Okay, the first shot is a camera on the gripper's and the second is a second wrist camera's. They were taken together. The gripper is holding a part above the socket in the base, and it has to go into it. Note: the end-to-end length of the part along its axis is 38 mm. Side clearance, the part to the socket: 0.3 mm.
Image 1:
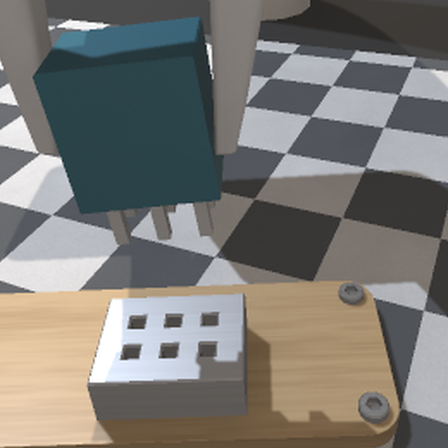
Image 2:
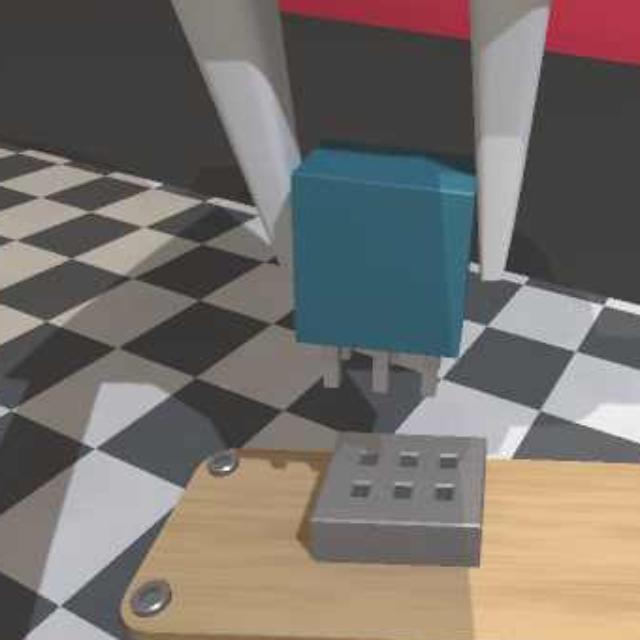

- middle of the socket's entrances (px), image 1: x=171, y=335
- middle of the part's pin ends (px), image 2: x=385, y=373
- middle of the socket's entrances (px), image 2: x=405, y=474
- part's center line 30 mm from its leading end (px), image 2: x=391, y=213
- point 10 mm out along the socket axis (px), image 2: x=403, y=436
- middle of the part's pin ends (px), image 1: x=167, y=222
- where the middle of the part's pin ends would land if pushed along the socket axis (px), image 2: x=391, y=488
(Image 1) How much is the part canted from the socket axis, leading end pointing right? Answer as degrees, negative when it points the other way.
4
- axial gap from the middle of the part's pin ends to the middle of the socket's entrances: 27.6 mm
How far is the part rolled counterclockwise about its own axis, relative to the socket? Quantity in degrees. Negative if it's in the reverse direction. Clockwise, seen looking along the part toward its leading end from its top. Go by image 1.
0
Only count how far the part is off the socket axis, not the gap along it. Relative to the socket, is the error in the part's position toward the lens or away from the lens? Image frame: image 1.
Away from the lens
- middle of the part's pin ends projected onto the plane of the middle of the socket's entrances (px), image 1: x=183, y=321
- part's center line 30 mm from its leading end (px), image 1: x=133, y=87
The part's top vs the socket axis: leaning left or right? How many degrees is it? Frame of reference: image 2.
right, 4°
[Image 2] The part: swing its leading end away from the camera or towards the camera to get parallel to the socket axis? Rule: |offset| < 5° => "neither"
neither
